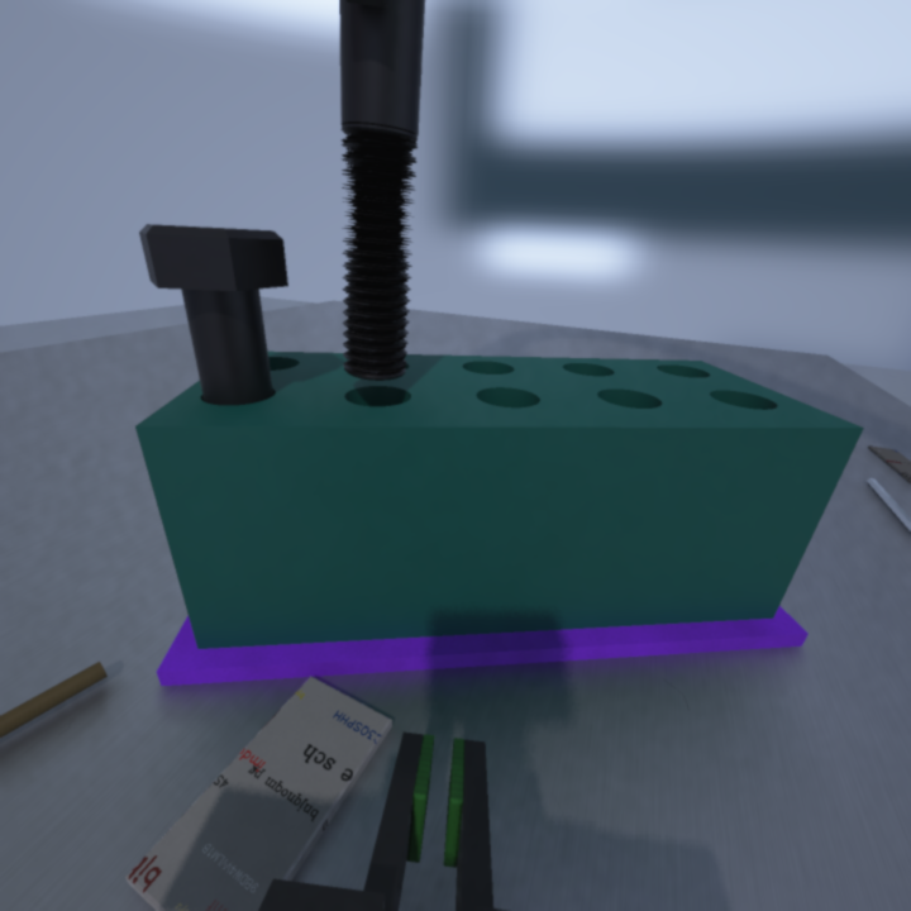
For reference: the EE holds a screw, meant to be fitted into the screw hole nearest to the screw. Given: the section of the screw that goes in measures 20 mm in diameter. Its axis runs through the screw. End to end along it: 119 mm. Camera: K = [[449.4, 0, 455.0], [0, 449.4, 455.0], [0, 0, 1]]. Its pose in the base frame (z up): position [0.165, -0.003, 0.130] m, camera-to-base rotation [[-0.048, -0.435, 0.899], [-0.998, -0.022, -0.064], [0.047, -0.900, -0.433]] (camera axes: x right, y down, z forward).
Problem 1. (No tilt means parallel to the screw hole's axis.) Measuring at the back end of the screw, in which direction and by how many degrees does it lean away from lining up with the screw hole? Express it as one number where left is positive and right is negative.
-2.8°

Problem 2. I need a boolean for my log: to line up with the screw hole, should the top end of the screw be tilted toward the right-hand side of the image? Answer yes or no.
no

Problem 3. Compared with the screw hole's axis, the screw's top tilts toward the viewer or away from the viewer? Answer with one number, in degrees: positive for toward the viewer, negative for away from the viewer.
1.9

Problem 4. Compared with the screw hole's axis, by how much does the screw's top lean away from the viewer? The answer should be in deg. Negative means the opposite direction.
-1.9

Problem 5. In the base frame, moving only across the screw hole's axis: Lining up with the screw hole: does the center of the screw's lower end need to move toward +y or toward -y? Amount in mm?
-y, 1.2 mm

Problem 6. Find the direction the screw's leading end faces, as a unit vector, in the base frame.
[0.03, 0.05, -1.00]

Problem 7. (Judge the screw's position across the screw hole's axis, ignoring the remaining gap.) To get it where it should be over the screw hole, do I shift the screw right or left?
right

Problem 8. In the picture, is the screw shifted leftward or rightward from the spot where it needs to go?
It's shifted leftward.

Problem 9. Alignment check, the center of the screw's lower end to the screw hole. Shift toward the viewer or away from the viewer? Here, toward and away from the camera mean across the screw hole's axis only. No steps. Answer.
toward

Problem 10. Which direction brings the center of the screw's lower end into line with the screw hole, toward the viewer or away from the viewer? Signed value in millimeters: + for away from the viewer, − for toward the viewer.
-4.1

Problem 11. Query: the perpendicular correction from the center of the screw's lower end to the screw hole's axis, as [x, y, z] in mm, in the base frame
[-3.9, -1.2, 0.0]

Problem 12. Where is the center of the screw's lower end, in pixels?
(375, 371)

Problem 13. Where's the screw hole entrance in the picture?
(378, 395)

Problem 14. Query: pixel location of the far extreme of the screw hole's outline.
(377, 385)

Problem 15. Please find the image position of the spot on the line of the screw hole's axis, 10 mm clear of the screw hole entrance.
(377, 364)

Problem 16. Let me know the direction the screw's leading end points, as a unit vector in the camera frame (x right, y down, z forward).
[-0.10, 0.89, 0.45]

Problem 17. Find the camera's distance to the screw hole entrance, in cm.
14.5 cm

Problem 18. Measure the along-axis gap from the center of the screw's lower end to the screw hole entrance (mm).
6.7 mm

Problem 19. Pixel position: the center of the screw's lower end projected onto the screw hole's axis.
(377, 374)

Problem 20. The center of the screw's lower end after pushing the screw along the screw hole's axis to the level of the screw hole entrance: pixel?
(375, 391)
